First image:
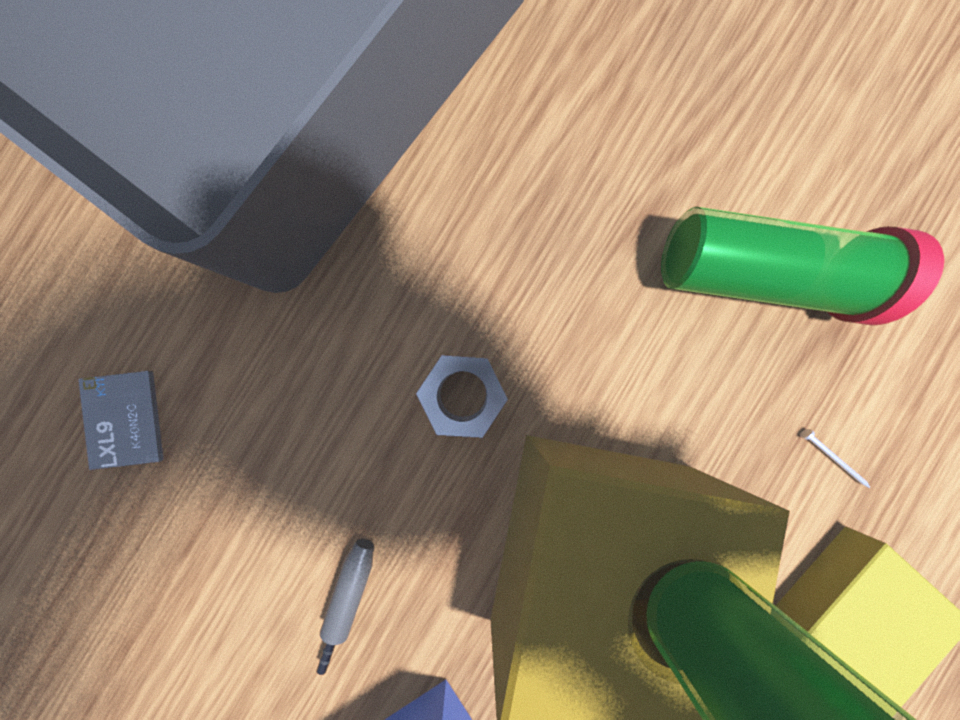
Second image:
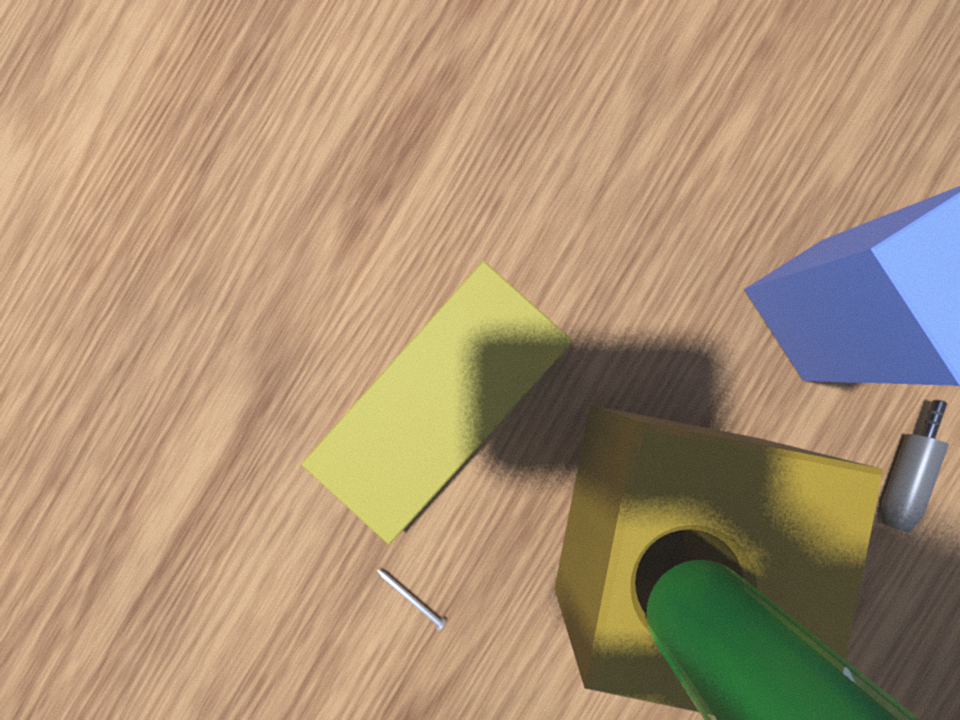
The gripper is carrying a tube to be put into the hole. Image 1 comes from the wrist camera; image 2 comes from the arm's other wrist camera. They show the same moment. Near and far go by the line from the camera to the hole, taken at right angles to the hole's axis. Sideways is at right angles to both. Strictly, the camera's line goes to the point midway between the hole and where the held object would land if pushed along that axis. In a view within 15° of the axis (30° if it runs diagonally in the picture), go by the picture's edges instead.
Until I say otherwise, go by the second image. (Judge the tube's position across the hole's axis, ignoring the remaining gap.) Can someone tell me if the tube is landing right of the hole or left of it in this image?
It's landing left of it.
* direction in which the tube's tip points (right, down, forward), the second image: [0.00, 0.00, 1.00]
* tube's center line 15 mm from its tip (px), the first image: (742, 662)
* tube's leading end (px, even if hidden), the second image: (698, 611)
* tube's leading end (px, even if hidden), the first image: (698, 612)
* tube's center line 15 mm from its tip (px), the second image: (742, 660)
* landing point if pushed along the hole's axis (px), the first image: (691, 605)
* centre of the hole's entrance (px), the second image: (693, 587)
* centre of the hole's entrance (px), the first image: (690, 621)
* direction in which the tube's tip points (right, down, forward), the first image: [0.00, 0.00, 1.00]

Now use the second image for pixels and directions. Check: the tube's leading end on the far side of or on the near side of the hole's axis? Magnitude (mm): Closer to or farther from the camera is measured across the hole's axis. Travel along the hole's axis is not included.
3 mm to the far side

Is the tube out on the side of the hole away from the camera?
Yes
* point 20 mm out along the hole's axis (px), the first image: (750, 692)
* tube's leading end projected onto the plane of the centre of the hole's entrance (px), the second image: (692, 604)
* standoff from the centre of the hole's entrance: 3 mm

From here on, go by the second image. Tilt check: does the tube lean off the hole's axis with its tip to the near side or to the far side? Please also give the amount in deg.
0.7° to the near side

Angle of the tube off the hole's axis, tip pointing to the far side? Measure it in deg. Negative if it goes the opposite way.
-0.7
